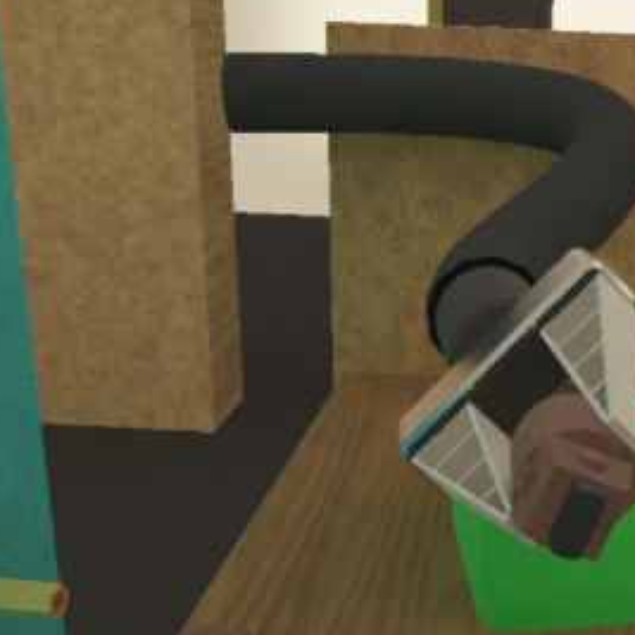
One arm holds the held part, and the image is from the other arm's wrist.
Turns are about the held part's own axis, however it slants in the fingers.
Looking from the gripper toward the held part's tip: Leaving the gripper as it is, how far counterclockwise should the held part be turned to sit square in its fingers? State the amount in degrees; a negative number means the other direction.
23
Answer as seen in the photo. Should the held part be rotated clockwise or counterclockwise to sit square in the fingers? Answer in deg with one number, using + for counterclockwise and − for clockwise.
-23
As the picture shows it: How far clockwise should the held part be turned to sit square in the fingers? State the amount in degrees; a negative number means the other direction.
23
